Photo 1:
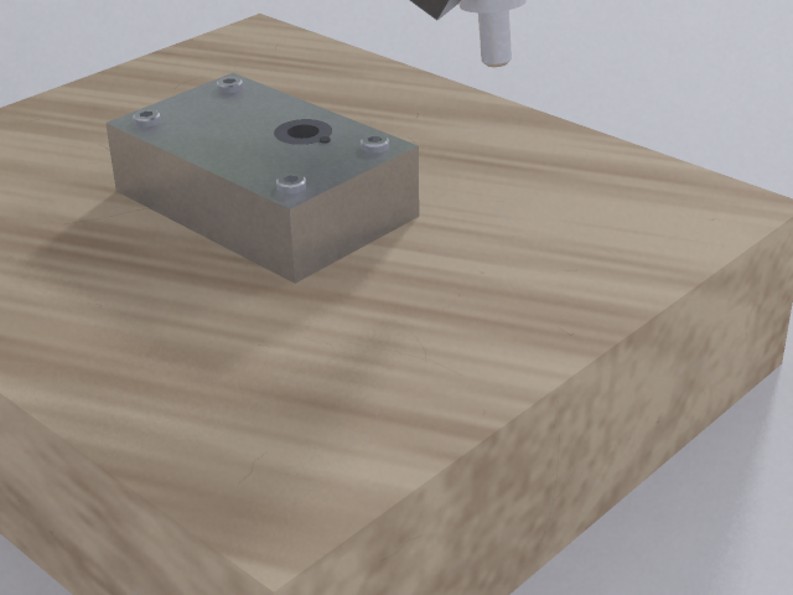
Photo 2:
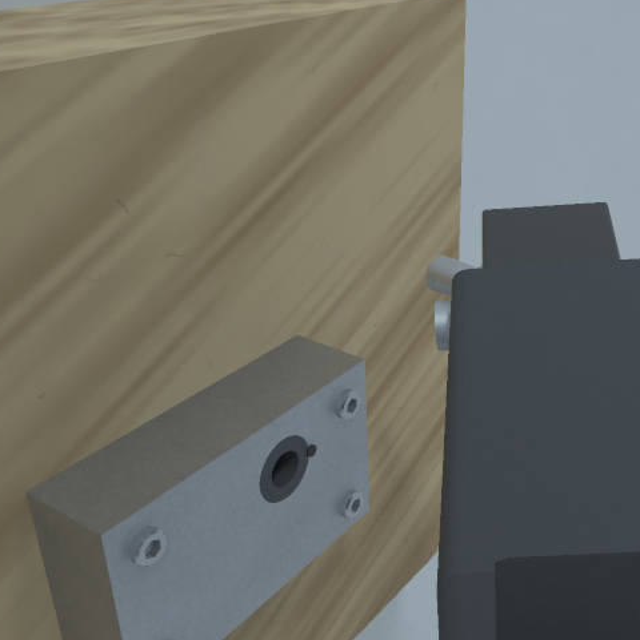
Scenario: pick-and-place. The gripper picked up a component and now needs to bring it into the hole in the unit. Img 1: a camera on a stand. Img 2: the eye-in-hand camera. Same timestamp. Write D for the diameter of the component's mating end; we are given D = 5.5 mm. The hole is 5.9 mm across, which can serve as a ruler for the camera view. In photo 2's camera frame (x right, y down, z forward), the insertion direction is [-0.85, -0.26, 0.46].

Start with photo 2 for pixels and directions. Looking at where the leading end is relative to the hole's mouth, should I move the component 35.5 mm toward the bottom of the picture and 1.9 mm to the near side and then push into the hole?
Not yet. Swing the component's back end 4° toward the top of the picture and 6° to the far side, pivoting on its leading end. Then make that move, and slide it straight in.
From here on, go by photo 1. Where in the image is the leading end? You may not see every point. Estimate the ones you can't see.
x=496, y=63
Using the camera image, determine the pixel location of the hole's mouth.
x=303, y=131
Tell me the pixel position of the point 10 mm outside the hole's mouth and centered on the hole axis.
x=299, y=80
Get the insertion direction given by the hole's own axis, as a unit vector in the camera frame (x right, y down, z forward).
[0.02, 0.84, 0.55]
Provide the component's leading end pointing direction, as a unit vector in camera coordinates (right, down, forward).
[0.10, 0.88, 0.46]
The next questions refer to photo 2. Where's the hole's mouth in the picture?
x=284, y=469
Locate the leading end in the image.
x=434, y=271
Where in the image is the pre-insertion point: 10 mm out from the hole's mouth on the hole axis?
x=336, y=492
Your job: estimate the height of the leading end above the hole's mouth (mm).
11.0 mm
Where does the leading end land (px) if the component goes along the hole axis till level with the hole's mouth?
x=376, y=254
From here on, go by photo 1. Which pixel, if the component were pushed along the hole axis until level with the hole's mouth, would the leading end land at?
x=495, y=119
